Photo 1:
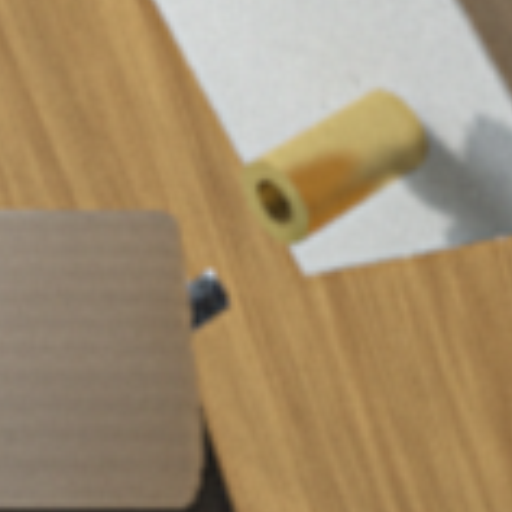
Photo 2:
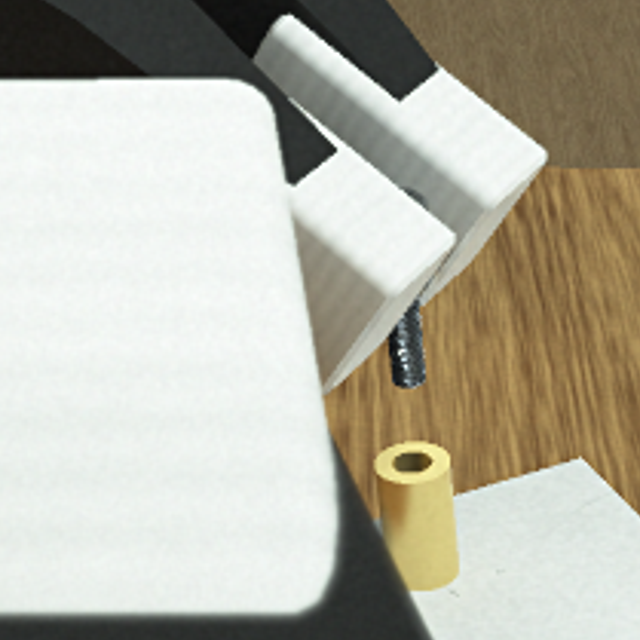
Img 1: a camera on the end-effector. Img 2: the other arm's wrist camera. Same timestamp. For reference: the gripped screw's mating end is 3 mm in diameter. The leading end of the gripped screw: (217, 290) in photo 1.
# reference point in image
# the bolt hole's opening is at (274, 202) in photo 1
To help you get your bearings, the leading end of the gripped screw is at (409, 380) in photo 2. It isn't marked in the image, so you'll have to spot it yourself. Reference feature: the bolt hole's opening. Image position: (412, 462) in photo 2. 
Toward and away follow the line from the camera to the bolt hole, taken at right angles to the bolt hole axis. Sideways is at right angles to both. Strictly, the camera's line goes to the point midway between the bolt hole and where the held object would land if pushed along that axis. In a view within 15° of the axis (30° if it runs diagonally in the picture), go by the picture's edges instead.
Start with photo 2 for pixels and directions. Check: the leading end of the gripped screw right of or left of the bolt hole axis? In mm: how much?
0 mm

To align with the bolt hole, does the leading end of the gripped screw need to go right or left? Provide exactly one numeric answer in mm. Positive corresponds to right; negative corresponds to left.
0

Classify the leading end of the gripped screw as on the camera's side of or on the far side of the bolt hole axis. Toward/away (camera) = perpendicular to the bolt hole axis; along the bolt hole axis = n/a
Far side

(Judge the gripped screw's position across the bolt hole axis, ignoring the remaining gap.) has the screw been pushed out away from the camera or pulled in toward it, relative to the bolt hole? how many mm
pushed out away from the camera, 4 mm

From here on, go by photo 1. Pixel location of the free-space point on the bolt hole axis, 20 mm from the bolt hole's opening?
(31, 351)

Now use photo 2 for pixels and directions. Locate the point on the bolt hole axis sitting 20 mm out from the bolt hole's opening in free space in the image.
(391, 258)

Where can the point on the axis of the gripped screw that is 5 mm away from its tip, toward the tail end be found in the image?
(404, 330)

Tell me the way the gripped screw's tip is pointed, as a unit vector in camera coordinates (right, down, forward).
[0.19, 0.86, 0.47]

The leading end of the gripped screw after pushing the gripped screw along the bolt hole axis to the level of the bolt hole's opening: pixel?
(415, 439)

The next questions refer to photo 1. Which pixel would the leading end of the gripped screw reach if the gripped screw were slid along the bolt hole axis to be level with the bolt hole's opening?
(284, 247)
